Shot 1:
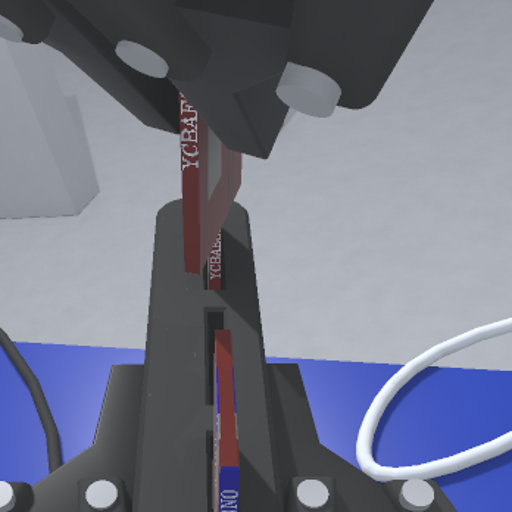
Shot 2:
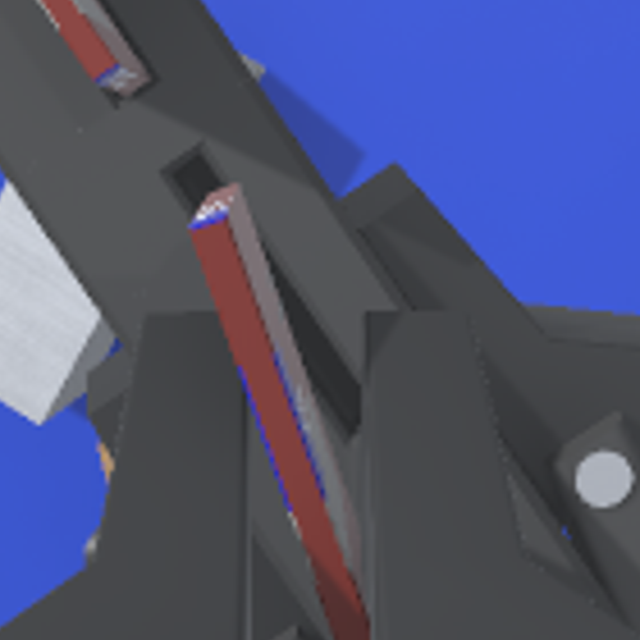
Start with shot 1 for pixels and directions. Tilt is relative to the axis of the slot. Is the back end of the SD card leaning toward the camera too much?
Yes

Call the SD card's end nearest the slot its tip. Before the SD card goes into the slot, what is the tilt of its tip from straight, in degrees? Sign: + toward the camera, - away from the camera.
-3°

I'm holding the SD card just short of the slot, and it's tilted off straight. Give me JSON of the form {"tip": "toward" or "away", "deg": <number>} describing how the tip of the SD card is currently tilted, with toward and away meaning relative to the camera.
{"tip": "away", "deg": 3}

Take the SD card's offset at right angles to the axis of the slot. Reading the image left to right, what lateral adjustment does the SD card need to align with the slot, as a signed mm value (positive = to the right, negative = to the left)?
+0.6 mm

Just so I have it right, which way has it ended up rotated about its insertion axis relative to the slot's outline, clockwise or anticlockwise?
Clockwise

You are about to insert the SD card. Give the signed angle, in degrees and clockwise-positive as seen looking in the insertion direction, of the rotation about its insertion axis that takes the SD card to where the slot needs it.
-15°

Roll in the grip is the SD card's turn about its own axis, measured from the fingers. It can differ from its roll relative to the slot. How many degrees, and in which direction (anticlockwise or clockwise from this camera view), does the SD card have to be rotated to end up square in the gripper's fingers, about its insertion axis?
19°, clockwise

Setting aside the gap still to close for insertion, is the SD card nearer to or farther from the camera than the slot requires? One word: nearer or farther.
nearer

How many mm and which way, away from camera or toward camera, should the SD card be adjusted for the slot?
3.0 mm away from the camera.
